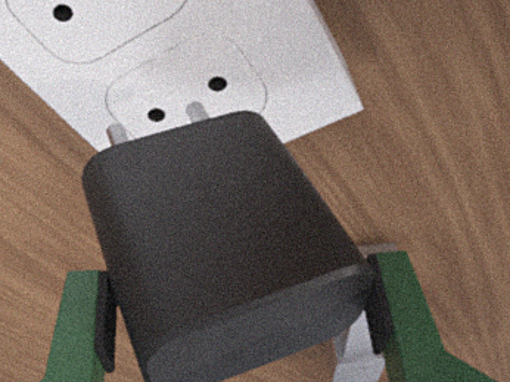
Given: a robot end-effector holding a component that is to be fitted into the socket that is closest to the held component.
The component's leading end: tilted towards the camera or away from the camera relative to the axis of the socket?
away
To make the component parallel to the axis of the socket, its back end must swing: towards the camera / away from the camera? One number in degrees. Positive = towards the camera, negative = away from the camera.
-5.0
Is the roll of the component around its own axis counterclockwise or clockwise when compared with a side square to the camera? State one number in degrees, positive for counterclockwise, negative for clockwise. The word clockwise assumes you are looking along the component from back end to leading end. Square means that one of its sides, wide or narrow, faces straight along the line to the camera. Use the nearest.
-14.2
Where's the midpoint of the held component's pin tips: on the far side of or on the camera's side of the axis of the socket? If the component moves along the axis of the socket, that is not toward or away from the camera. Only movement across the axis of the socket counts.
camera's side
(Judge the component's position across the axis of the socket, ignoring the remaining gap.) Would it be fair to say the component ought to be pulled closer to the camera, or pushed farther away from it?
pushed
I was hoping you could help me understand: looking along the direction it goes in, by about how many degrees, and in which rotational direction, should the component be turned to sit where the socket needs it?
28.6° counterclockwise
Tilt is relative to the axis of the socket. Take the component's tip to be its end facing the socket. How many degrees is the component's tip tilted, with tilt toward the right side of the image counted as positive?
-17.8°
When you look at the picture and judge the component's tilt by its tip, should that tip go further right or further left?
The tip should go further right.
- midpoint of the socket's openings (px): (186, 99)
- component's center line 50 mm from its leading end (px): (238, 285)
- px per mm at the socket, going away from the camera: 3.0
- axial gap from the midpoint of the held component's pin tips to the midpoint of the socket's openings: 16.2 mm
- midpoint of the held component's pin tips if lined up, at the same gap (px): (187, 141)
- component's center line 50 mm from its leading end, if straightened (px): (148, 310)
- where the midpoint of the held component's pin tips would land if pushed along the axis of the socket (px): (156, 76)
